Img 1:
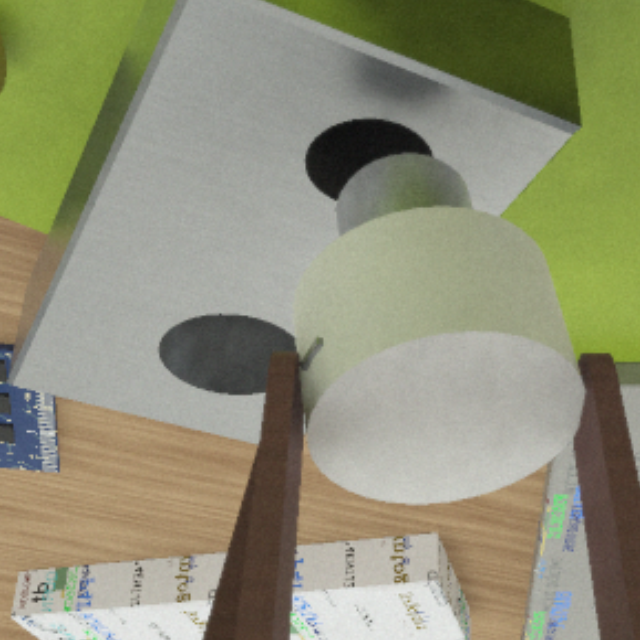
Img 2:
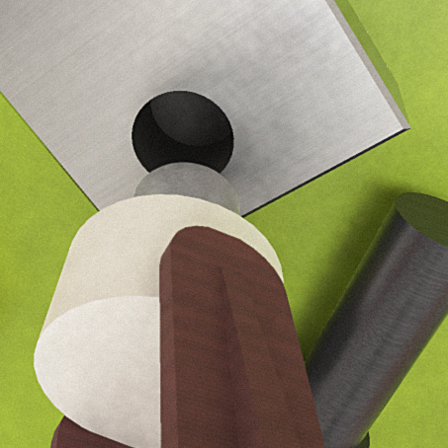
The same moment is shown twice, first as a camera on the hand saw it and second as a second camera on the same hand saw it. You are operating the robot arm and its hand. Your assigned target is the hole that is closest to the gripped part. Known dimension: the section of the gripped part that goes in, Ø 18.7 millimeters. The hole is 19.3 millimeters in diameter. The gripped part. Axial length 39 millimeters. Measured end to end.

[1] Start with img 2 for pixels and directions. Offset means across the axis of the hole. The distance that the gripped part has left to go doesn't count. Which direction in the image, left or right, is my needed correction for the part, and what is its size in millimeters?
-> Left, 4.5 mm
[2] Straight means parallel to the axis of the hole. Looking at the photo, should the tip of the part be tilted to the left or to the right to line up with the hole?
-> To the right.
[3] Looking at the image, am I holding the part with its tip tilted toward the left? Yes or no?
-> Yes
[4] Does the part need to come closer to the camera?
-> Yes.
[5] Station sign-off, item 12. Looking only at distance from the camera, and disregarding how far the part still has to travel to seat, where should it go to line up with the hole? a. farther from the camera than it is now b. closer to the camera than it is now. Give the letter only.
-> b
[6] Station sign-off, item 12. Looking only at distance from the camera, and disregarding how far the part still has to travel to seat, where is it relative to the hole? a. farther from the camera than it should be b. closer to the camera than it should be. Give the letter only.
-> a
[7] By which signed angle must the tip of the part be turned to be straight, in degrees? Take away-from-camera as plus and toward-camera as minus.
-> +9°
